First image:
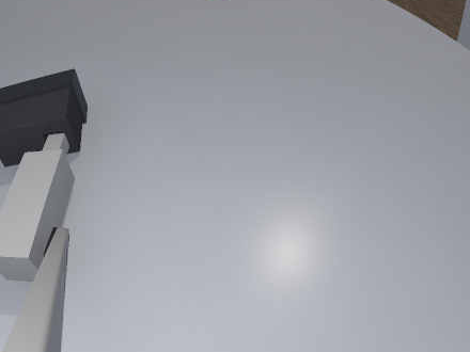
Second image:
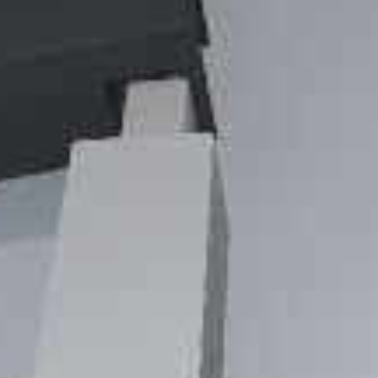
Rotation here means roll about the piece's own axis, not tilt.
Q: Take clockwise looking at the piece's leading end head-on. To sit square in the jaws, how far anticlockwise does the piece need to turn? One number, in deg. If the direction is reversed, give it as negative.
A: 11

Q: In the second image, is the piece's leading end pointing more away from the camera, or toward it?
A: Away

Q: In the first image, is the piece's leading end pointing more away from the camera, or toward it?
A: Away
